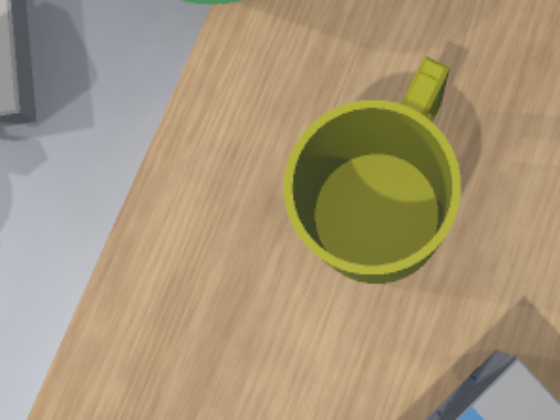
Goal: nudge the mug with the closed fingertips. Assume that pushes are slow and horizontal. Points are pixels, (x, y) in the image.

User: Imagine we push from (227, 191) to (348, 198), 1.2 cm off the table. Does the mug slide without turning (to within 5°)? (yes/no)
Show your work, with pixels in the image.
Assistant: In the image, it goes mostly right.
The center of mass is at (381, 191). Projected to the push's height, it's at (382, 200).
The push's line passes through the center of mass.
Pushing right, through the center of mass, slides it with almost no turn.
Answer: yes
